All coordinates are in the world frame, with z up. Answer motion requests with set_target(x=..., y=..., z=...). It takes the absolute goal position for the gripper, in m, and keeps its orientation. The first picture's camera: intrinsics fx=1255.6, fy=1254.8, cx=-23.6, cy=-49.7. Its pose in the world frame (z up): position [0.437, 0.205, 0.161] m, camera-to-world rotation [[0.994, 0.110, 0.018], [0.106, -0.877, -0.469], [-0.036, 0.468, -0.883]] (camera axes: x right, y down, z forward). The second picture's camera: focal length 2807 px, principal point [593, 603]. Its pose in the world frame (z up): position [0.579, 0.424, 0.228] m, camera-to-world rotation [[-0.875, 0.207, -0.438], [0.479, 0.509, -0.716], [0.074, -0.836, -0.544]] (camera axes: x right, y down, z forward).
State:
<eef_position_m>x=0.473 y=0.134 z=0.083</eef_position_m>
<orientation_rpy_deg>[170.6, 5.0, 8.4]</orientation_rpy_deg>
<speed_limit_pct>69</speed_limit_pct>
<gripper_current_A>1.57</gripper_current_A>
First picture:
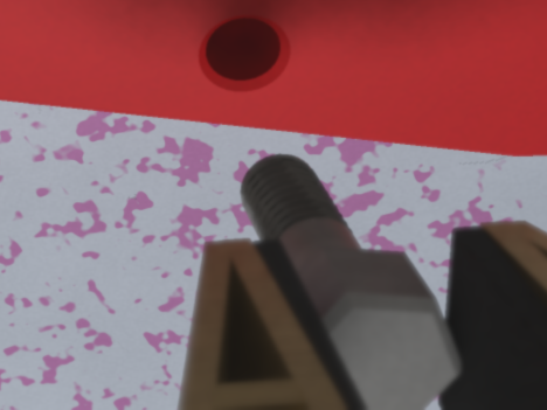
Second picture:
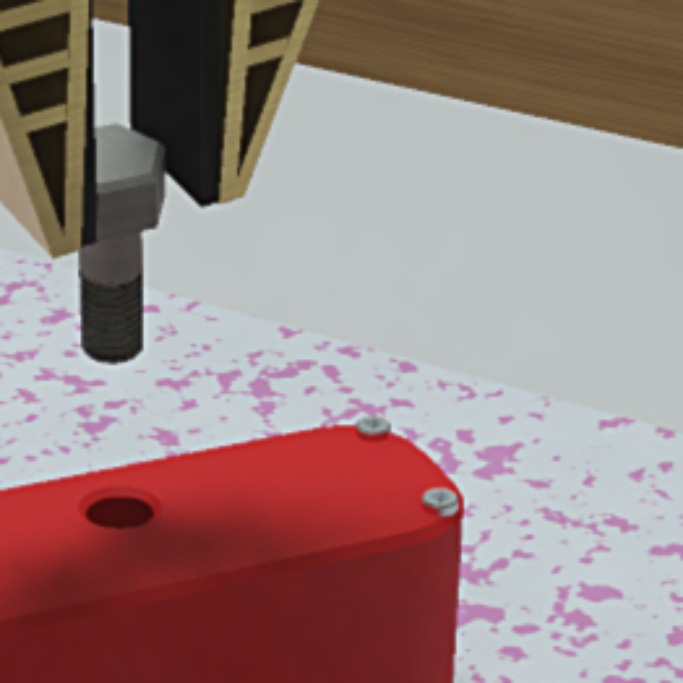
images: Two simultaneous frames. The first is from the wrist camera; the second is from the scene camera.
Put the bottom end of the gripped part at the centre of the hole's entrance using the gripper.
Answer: set_target(x=0.473, y=0.135, z=0.060)
